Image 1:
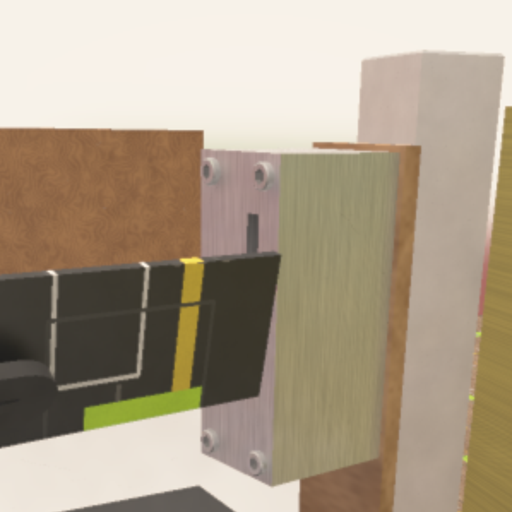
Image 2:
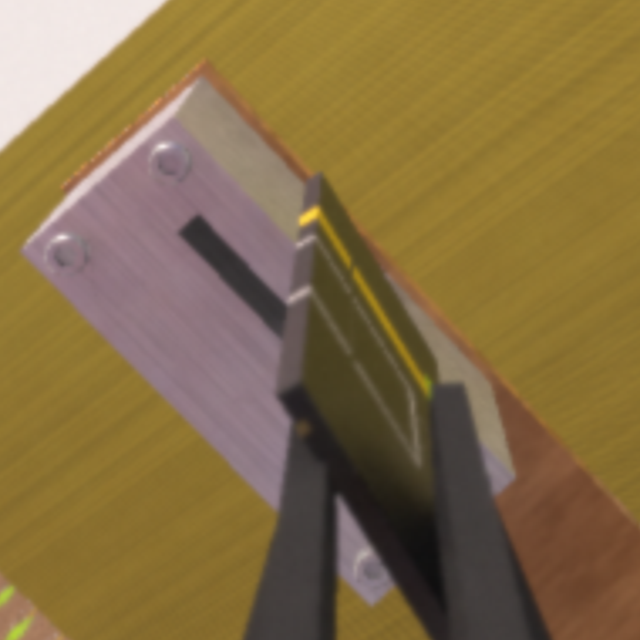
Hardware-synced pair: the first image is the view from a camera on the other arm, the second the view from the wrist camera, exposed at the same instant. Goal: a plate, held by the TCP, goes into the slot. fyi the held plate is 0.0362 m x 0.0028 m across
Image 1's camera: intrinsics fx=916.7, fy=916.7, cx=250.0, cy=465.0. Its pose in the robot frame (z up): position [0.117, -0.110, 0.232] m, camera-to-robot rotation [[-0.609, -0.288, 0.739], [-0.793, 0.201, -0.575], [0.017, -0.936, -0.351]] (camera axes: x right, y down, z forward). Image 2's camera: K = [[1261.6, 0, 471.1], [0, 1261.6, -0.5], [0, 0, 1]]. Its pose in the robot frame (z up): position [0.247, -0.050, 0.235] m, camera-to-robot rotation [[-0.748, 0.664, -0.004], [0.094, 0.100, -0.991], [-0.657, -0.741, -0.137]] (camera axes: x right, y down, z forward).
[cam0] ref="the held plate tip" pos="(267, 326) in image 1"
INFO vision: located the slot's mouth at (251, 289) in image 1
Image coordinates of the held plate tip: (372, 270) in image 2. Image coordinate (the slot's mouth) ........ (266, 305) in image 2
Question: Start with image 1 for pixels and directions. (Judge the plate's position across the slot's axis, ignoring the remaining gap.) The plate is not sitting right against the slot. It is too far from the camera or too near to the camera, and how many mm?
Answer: Too near to the camera, by 17.0 mm.

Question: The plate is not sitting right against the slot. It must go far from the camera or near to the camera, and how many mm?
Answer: Far from the camera, by 17.0 mm.
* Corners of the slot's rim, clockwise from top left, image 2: (176, 232), (198, 213), (354, 375), (333, 394)
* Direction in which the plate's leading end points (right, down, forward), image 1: [0.79, -0.20, 0.57]
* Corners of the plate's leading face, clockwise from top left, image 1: (274, 251), (282, 254), (259, 396), (253, 391)
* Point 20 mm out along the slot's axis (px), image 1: (187, 297)
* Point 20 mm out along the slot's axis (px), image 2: (257, 350)
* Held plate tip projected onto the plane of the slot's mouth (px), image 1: (297, 321)
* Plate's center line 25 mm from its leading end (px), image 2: (375, 325)

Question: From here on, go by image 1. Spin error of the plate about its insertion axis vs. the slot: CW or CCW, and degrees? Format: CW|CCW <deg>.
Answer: CW 11
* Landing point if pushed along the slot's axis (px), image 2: (371, 252)

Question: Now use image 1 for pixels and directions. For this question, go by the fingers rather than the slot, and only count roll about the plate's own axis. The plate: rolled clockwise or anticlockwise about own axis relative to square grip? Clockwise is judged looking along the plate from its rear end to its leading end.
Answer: Anticlockwise
